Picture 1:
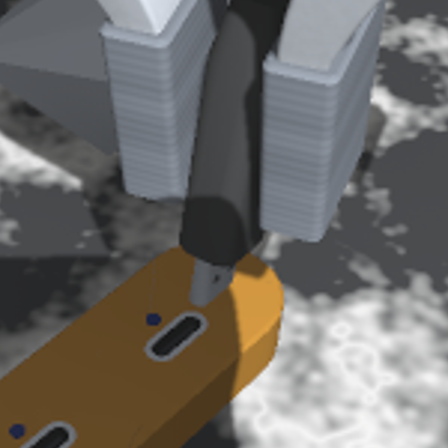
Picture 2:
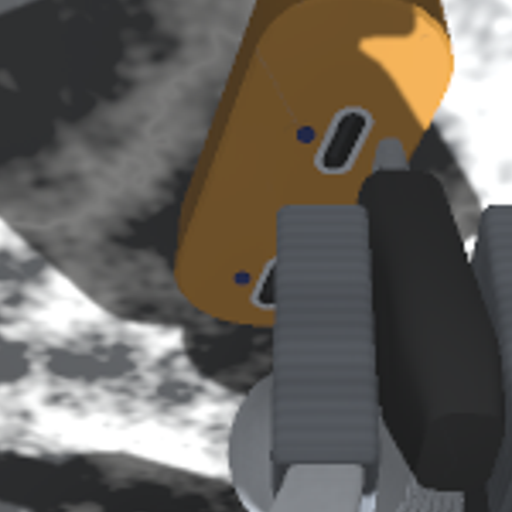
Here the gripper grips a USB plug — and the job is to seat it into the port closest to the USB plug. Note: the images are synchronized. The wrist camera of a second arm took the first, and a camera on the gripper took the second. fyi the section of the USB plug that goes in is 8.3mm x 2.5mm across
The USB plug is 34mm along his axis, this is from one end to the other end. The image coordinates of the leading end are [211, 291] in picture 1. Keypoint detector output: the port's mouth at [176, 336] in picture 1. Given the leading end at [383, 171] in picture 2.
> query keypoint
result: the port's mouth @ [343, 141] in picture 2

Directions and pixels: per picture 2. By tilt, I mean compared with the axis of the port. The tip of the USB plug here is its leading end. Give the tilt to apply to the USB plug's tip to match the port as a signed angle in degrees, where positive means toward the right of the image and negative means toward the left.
+4°
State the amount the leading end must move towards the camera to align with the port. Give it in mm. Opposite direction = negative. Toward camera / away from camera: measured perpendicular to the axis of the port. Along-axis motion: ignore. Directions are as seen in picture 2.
-2.2
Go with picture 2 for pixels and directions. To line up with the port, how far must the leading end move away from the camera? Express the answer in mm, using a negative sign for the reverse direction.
2.2
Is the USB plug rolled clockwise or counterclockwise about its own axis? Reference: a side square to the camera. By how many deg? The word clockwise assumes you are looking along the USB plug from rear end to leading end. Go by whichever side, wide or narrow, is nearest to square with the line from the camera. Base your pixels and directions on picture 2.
24° clockwise
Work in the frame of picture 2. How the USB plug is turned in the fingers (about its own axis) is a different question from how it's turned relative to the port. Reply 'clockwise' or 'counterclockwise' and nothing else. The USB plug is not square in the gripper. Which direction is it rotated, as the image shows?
clockwise
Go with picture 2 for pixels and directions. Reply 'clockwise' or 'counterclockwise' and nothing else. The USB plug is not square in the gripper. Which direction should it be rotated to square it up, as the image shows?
counterclockwise
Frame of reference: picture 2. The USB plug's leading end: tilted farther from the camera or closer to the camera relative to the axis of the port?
farther
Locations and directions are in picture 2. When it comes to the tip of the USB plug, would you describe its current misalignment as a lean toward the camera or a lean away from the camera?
Away
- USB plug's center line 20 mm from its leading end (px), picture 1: [241, 136]
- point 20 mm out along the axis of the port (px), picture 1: [177, 214]
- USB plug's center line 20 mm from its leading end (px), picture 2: [420, 309]
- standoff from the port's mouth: 7.2 mm
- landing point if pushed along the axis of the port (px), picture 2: [377, 122]
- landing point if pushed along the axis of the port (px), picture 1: [208, 330]
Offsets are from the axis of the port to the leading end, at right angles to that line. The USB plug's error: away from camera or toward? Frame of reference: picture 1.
Away from the camera.
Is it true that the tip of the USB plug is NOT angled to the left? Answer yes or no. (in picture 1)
no
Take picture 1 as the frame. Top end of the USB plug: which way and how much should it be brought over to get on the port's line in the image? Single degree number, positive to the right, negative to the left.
-7°
